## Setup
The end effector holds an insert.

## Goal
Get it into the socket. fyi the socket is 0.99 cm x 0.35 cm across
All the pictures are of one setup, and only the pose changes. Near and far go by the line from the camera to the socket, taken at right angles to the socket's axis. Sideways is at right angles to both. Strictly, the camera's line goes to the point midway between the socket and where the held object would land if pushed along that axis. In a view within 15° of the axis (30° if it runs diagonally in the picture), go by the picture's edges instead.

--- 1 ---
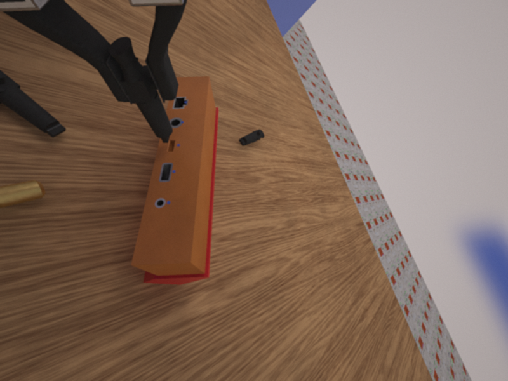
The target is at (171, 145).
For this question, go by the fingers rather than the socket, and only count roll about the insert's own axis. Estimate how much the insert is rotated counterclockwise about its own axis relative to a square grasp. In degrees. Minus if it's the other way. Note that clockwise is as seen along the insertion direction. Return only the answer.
0
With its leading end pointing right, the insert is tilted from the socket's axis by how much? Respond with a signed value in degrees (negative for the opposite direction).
0
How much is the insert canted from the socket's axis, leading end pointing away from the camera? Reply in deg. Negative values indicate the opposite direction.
0
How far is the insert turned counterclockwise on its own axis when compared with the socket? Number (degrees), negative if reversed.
0
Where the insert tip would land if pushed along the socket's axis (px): (171, 145)

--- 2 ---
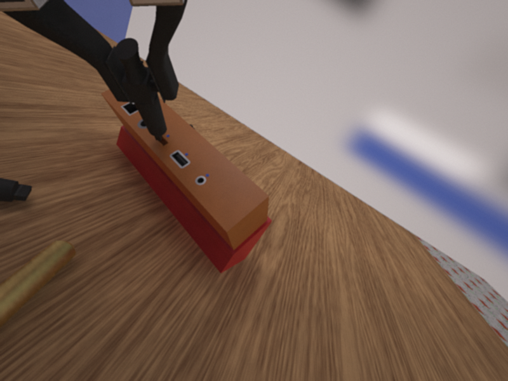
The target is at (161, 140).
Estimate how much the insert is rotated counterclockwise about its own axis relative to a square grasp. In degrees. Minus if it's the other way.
-2
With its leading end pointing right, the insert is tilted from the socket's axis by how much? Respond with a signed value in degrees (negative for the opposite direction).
-5
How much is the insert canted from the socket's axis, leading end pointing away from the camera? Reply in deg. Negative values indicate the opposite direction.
8
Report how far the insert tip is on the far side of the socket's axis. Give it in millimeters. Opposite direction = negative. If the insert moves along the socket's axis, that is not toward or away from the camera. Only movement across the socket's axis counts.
2.6
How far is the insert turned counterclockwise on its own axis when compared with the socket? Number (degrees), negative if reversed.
-42
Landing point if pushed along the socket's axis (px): (161, 137)

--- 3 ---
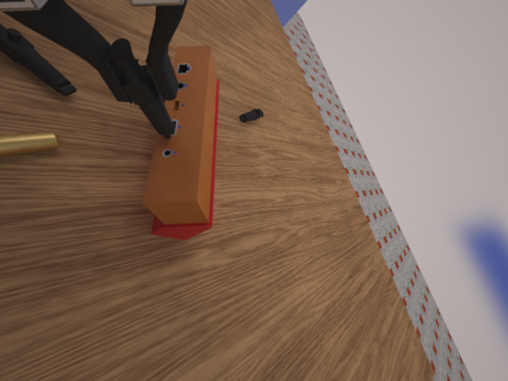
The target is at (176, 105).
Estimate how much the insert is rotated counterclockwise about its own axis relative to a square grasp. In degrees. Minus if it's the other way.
7
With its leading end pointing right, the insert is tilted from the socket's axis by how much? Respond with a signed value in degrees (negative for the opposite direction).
2
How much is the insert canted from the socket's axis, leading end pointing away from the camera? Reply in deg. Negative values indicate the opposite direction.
5
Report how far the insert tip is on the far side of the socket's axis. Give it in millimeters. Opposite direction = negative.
-26.0
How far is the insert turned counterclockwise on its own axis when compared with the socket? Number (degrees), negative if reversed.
7
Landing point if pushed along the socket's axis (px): (169, 135)

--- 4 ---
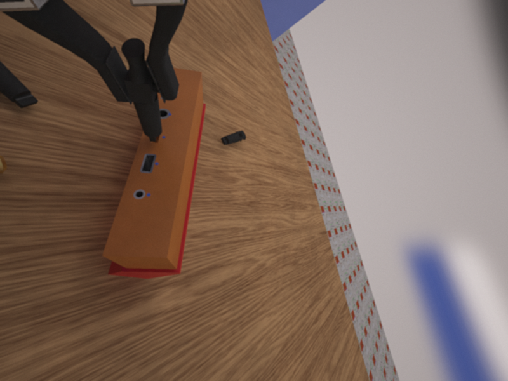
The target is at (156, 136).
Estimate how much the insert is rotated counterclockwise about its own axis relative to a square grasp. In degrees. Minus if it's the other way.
0
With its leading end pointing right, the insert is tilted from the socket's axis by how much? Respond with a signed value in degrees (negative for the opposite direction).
-4
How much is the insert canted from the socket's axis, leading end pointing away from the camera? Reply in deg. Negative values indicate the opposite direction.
2
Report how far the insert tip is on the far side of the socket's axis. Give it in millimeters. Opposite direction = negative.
-2.5
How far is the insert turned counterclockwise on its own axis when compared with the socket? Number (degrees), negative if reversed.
2
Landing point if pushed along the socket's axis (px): (155, 139)

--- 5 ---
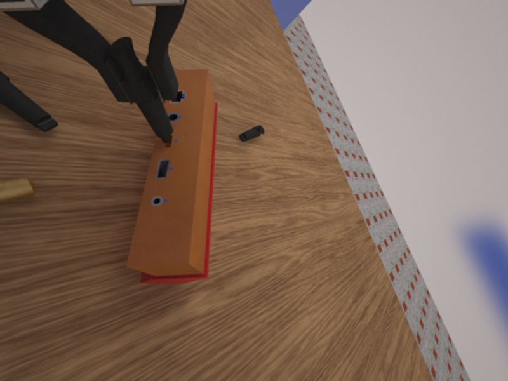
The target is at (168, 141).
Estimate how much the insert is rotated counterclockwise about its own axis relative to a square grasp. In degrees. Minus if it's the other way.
-4
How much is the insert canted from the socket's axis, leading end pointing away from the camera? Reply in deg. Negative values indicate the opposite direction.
-1
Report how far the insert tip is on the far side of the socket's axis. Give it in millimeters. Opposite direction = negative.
1.3
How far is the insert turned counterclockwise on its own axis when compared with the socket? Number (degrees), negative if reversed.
-4
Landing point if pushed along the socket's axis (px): (168, 139)

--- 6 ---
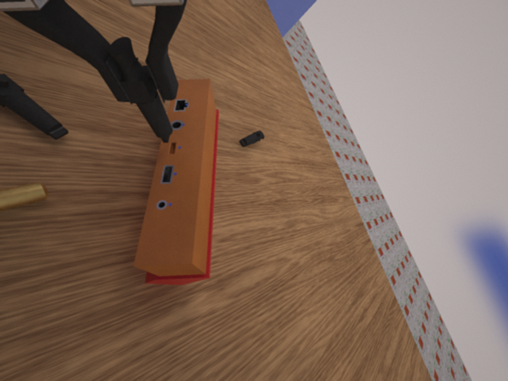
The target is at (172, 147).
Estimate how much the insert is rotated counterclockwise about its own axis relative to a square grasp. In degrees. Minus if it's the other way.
0
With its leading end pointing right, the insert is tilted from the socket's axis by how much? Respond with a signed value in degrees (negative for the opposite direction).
0
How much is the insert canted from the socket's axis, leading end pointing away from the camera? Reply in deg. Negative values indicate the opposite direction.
0
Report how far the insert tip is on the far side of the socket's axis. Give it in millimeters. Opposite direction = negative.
0.0
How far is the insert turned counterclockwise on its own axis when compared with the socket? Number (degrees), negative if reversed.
0
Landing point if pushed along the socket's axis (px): (172, 147)

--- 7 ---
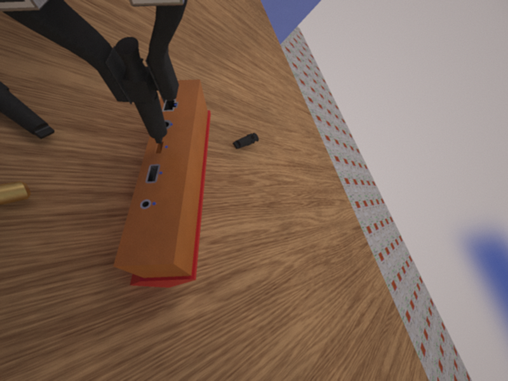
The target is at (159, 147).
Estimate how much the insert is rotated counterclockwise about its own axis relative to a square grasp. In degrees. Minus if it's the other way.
0
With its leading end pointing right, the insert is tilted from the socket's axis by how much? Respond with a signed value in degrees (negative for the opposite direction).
-6
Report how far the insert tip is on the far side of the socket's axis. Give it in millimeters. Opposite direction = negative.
-2.6
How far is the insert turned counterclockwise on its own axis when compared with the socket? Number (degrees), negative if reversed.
0
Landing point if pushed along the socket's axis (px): (165, 147)

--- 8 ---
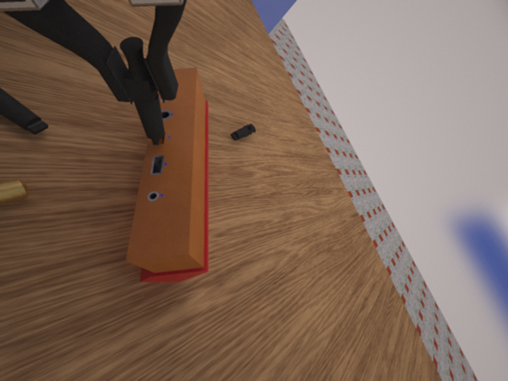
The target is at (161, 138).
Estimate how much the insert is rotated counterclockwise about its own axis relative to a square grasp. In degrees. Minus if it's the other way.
0
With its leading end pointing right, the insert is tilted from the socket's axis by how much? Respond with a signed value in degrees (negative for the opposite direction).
-11
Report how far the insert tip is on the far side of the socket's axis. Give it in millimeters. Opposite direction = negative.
-2.4
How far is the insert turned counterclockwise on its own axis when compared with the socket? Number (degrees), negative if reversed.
-4
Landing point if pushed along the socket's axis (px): (158, 142)
